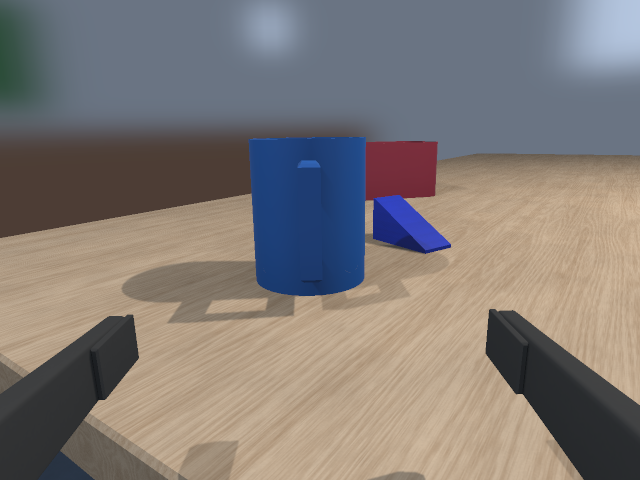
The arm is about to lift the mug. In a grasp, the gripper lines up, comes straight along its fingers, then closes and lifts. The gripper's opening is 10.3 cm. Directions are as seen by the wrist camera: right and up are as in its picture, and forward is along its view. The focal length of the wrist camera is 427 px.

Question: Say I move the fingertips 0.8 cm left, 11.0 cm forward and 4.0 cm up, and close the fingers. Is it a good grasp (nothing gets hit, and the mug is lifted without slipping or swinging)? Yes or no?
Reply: Yes
